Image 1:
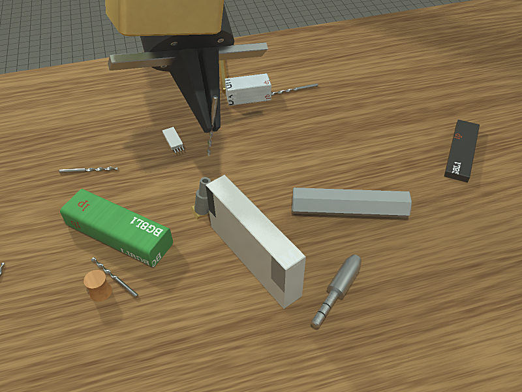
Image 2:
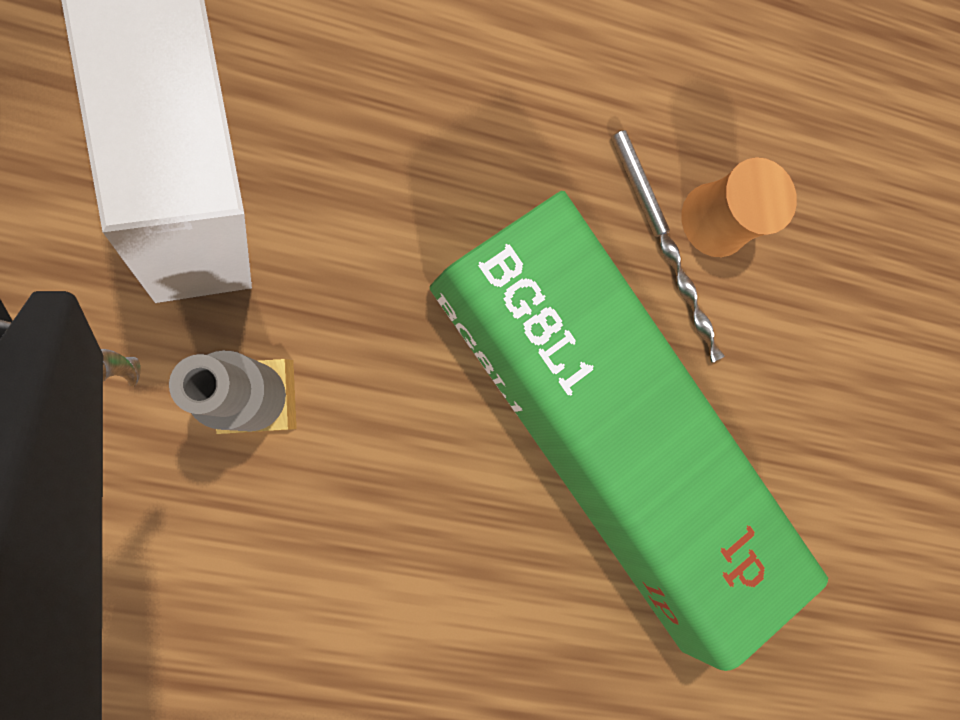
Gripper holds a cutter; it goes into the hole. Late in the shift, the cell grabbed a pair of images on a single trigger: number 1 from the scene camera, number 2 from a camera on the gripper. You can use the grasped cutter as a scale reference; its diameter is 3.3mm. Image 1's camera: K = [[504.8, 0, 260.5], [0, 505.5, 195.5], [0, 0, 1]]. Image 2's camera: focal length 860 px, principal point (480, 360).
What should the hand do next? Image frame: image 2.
It's lined up and straight, so guide it straight in.
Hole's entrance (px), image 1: (205, 180)
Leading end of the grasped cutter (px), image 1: (208, 154)
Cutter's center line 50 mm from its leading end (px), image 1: (215, 97)
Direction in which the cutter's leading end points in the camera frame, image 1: [-0.17, 0.72, 0.68]
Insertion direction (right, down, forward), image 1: [-0.16, 0.72, 0.68]
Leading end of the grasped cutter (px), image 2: (133, 372)
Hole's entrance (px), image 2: (199, 384)
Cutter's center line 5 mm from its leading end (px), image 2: (116, 368)
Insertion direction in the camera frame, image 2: [-0.04, 0.10, 0.99]
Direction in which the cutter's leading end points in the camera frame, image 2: [-0.04, 0.10, 0.99]
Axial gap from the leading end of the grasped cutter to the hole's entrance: 25.8 mm
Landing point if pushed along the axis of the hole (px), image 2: (200, 387)
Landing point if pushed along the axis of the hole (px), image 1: (205, 180)

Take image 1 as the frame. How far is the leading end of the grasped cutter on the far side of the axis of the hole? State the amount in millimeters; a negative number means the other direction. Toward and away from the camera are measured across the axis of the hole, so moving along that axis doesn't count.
0.3
